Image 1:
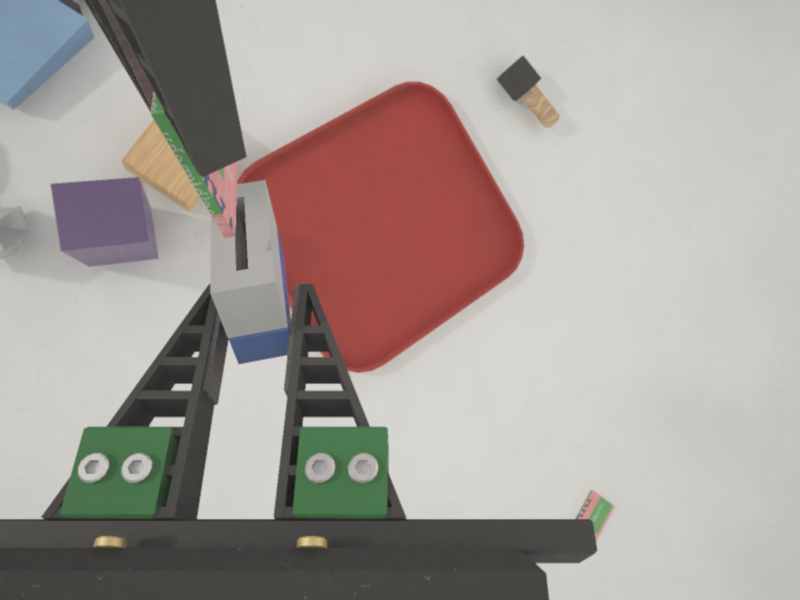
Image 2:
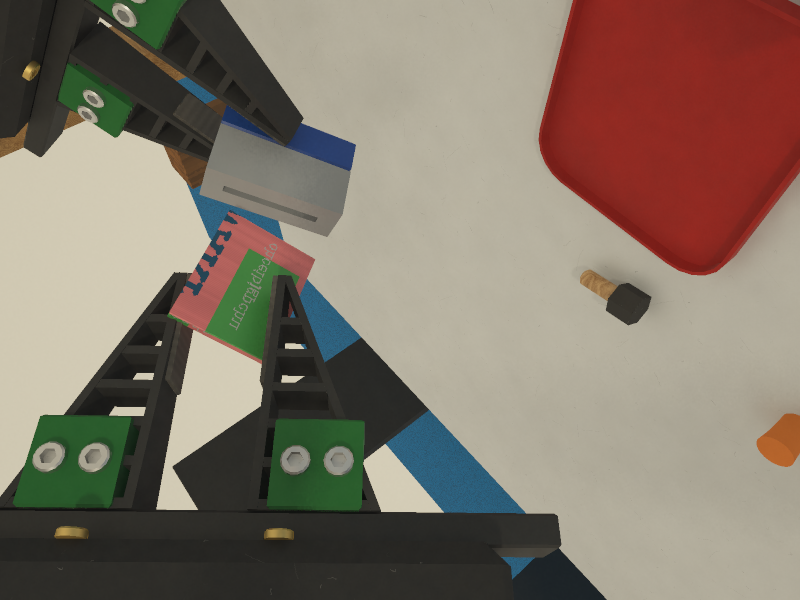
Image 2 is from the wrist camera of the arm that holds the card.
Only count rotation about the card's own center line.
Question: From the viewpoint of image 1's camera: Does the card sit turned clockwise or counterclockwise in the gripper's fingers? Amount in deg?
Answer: Clockwise, 29°
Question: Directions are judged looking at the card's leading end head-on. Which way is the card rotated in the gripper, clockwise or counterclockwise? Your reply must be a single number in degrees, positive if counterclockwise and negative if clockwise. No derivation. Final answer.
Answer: 29
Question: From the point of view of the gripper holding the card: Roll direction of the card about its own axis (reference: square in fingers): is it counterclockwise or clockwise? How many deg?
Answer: Clockwise, 29°
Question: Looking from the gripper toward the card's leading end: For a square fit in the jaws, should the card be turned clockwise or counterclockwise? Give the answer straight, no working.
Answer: Counterclockwise
